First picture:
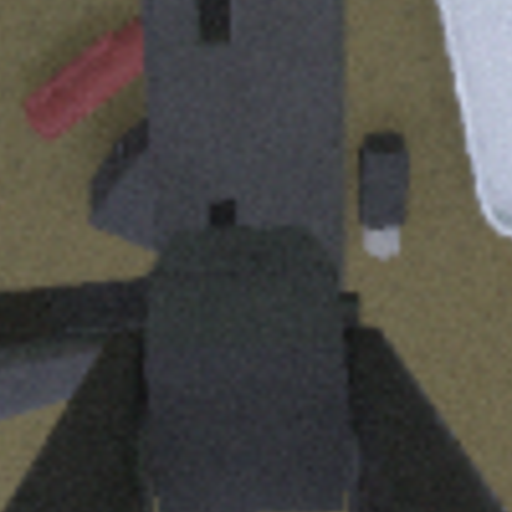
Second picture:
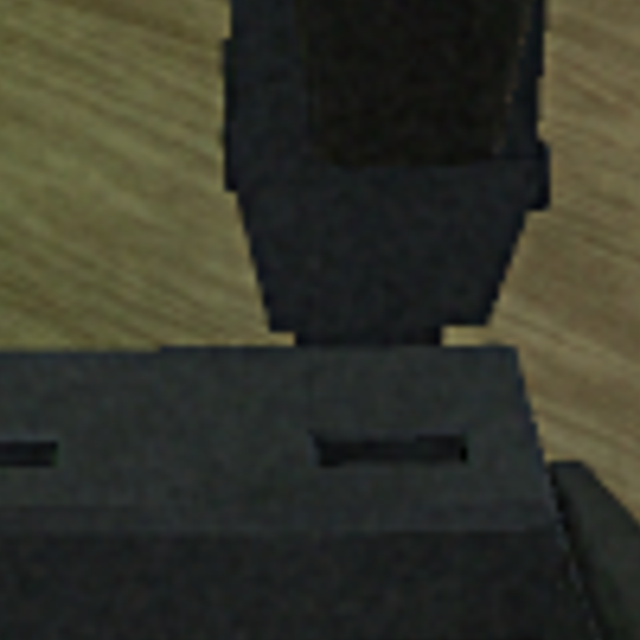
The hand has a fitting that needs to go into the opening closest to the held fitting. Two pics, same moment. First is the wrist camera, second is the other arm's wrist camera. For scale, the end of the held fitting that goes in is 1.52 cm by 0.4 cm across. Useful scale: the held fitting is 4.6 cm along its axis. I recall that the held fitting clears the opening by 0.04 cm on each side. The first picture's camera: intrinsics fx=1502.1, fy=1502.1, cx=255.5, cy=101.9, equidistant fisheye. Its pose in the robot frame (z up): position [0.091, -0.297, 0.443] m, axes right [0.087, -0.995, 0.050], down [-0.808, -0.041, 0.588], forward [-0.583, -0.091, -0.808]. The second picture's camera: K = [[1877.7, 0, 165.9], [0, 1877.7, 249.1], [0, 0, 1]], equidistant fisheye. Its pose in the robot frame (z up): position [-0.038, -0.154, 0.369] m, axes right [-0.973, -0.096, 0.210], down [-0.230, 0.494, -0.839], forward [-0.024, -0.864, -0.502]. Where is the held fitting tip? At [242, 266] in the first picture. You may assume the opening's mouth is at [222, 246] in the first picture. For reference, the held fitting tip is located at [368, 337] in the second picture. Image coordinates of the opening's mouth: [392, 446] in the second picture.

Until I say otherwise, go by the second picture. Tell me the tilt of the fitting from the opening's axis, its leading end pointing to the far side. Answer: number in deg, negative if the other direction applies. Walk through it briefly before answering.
If it were straight, the fitting would be seen about 55° from end-on
It's seen about 55° from end-on
Its tail end leans 55 - 55 = 0°
Answer: 0
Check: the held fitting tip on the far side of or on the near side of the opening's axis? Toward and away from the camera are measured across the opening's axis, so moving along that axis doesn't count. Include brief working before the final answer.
The second picture: leading end at [368, 337], opening at [392, 446]
The first picture: leading end at [242, 266], opening at [222, 246]
Let g be the gap along the axis, d the offset away from the second picture's camera, and s the offset to the right in the second picture
s ≈ -3.3 mm
In the second picture it looks 10.9 mm out along the axis: 0.78 g + 0.62 d + 0.01 s = 10.9
In the first picture it looks 3.1 mm across the axis (right is positive): 1.0 d - 0.09 s = 3.1
Solving: g = 11.8 mm, d = 2.8 mm
Answer: far side
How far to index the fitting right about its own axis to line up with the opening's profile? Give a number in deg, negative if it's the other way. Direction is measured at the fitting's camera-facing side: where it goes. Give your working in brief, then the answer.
Across its leading end, its midline runs from [298, 339] to [438, 335]
Matched to the opening, that would run from [298, 339] to [438, 335]
So it's rolled about 0°
Answer: 0
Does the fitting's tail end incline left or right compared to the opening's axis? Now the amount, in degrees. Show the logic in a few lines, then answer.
Leading end at [368, 337]
10 mm back along its center line: [371, 254]
If it were straight, that would be at [373, 255]
The difference has a component of 2.8 px left
At about 10.06 px/mm, that's 2.8 / 10.06 = 0.3 mm
Its tail end leans asin(0.3 / 10) = 2° that way, so its leading end points right
Answer: 2° left
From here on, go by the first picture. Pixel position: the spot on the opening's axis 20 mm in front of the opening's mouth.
[221, 310]
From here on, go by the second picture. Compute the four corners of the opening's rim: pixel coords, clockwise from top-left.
[314, 433], [464, 430], [470, 459], [317, 461]
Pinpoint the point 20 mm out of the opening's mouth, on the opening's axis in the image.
[404, 287]
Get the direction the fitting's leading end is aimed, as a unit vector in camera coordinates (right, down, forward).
[0.03, 0.85, 0.53]
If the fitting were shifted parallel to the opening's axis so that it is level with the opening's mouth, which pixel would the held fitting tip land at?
[362, 427]
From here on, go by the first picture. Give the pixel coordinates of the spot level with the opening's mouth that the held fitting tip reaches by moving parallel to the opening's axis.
[242, 230]
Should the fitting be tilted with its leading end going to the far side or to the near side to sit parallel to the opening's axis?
near side
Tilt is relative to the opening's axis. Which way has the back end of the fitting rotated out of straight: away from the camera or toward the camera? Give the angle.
Toward the camera, 2°
